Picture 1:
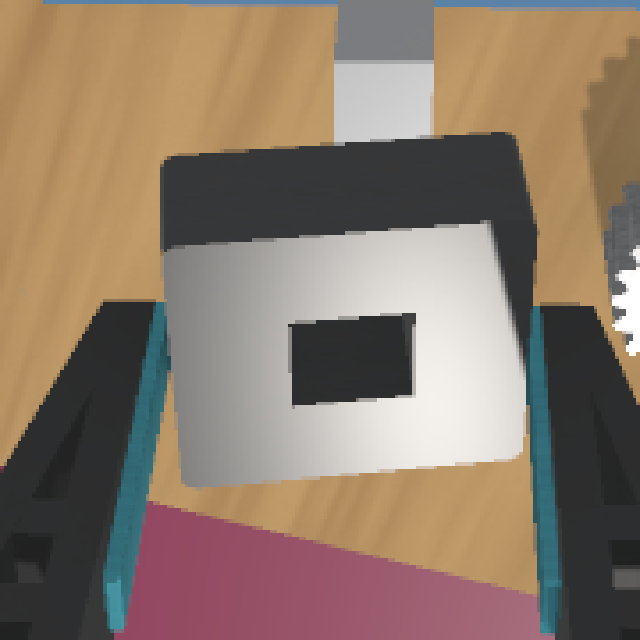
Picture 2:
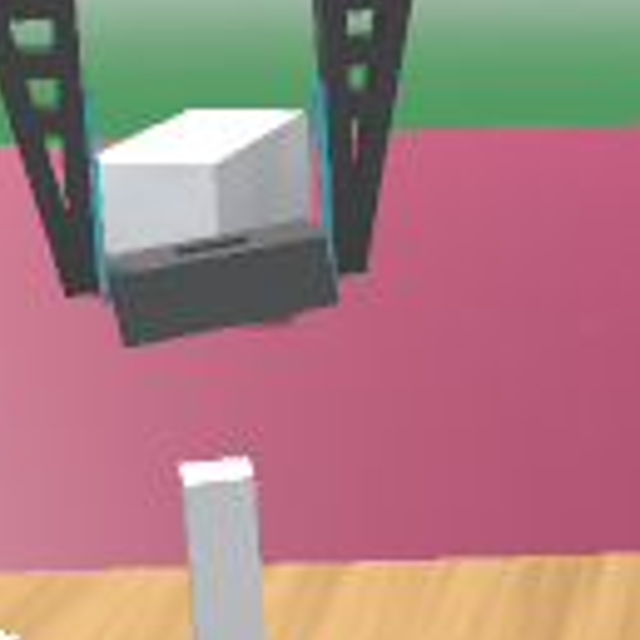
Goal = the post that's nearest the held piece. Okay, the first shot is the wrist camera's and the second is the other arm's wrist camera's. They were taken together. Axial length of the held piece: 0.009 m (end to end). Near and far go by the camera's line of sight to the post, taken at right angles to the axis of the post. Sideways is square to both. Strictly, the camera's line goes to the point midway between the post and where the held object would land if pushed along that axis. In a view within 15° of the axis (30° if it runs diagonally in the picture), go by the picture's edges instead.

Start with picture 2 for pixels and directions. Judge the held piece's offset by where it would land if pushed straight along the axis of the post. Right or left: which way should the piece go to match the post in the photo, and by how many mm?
Left, 2.6 mm
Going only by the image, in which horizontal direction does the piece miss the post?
Rightward
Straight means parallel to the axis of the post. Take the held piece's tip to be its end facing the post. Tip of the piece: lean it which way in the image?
Left
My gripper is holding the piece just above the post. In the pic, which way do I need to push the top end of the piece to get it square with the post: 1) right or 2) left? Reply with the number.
1
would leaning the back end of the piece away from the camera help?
no
